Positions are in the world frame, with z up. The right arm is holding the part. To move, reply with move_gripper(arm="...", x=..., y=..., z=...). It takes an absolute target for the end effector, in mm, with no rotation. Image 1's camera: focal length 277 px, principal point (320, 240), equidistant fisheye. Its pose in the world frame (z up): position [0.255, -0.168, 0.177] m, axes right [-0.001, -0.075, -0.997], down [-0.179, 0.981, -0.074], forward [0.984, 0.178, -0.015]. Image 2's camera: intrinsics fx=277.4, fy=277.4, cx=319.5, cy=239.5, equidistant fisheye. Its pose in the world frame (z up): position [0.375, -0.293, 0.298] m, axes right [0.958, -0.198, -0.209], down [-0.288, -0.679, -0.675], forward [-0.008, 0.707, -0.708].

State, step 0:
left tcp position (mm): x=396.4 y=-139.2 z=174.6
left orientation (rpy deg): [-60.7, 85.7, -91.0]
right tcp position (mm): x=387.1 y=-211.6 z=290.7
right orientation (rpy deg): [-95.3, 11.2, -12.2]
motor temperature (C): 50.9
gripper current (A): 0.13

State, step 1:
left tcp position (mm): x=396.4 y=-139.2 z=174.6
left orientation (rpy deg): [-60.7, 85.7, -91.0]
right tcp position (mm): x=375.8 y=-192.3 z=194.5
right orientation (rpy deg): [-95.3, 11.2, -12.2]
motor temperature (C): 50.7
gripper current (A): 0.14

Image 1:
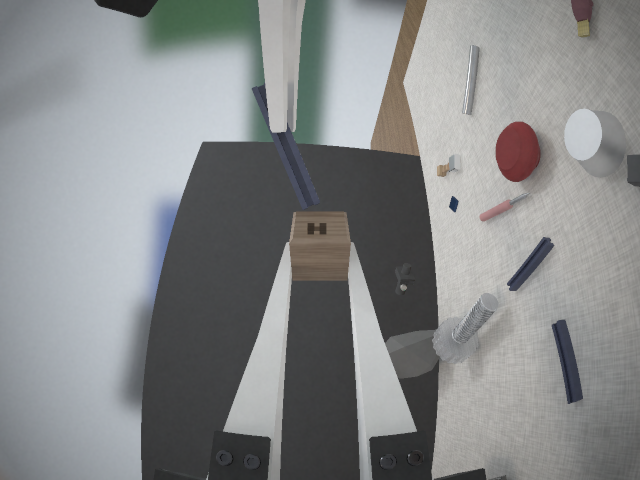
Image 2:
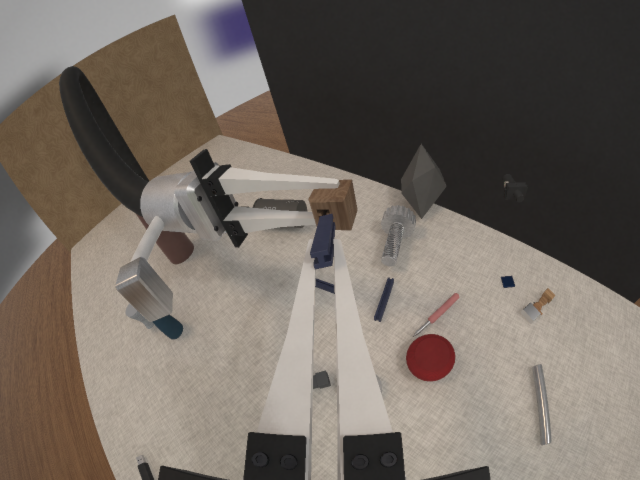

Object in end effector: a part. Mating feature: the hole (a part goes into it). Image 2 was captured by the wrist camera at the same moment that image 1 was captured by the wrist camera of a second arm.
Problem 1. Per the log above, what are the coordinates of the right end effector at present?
x=375.8 y=-192.3 z=194.5

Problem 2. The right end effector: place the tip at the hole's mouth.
move_gripper(arm="right", x=375.0, y=-181.7, z=191.2)

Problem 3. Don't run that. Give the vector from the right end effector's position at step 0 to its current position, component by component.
x=-11.3 y=19.3 z=-96.2

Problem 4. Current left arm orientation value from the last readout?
[-60.7, 85.7, -91.0]

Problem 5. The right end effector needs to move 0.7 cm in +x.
move_gripper(arm="right", x=382.8, y=-192.3, z=194.5)
